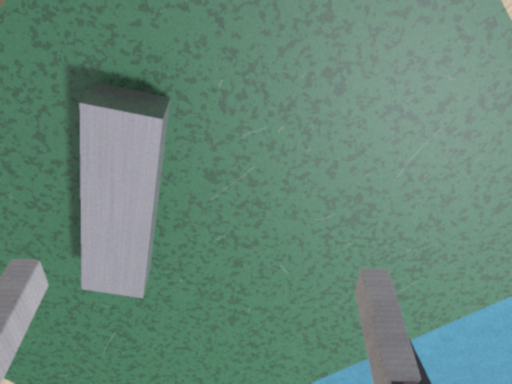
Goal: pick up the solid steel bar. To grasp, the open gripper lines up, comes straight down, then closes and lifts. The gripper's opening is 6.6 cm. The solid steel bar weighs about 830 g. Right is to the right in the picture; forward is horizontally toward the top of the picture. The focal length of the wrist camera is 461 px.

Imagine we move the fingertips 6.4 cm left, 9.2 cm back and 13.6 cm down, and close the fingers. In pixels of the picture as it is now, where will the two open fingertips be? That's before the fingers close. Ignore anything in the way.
[66, 206] and [182, 209]

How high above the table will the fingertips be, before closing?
0.8 cm

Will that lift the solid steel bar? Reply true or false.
true

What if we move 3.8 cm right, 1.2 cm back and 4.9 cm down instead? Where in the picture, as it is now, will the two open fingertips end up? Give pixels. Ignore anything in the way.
[237, 184] and [448, 190]
